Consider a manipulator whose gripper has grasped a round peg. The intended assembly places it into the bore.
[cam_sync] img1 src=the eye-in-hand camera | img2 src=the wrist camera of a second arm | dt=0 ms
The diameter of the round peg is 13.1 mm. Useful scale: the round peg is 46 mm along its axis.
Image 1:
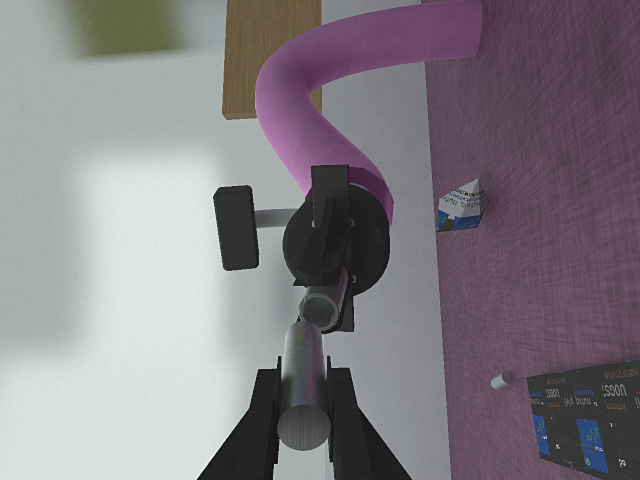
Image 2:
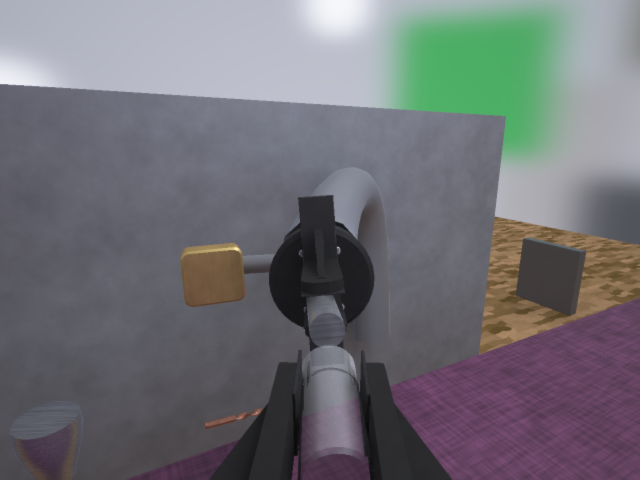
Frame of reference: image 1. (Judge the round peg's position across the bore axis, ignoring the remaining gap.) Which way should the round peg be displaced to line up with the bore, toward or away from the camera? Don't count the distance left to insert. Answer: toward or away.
toward

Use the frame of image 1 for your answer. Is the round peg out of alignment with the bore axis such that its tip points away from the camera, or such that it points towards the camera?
Away

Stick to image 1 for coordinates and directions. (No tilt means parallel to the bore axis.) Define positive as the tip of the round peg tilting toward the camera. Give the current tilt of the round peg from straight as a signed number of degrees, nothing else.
-6

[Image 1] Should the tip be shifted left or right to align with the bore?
Right

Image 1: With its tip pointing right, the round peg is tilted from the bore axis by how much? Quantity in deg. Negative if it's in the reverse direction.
-10

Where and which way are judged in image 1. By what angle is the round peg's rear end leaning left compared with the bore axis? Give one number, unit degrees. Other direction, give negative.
-10
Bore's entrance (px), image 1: [318, 312]
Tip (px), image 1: [303, 337]
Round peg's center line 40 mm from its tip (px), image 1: [304, 410]
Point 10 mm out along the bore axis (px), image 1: [314, 324]
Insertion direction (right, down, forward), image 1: [0.14, -0.27, 0.95]
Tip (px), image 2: [327, 330]
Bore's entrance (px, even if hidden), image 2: [328, 368]
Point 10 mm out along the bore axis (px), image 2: [327, 350]
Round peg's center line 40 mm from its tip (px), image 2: [320, 303]
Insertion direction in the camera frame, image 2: [0.04, 0.29, -0.96]
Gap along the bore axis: 19.1 mm
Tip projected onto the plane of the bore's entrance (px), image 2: [330, 361]
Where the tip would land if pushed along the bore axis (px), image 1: [313, 313]
